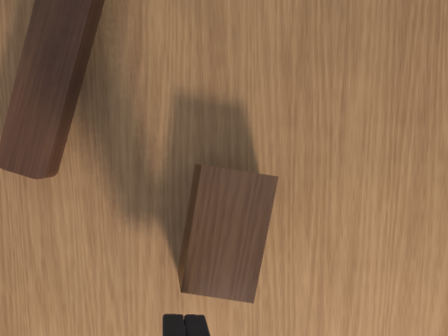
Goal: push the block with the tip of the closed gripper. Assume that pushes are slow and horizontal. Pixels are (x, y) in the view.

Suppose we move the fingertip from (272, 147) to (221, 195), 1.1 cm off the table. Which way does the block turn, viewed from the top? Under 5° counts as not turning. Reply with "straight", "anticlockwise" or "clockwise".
anticlockwise
